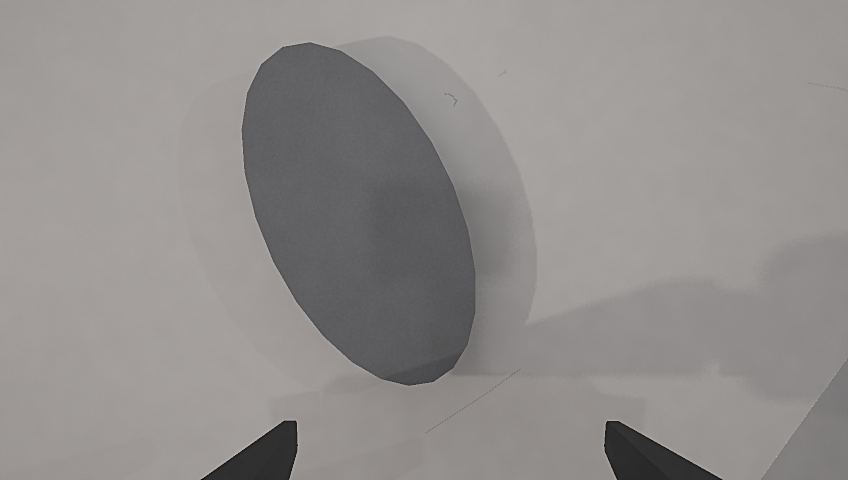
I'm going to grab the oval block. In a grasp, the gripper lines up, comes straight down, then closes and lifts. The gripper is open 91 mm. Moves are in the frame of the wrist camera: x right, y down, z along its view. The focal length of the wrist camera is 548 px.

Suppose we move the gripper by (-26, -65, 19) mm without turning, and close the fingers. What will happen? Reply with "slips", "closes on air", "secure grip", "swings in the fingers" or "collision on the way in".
secure grip
